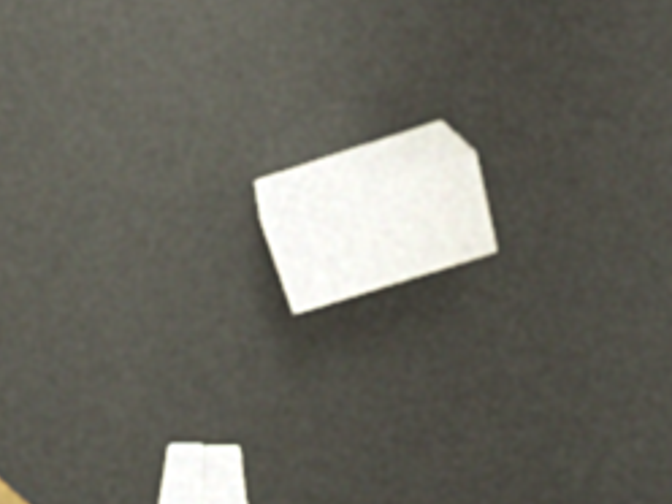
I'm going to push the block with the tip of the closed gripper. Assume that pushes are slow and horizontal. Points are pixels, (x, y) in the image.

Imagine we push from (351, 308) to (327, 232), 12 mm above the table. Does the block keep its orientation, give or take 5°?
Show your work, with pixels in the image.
In the image, it goes mostly up.
The center of mass is at (369, 214). Projected to the push's height, it's at (365, 206).
The push's line passes left of the center of mass.
Pushing up, left of the center of mass, turns it clockwise.
Answer: No.
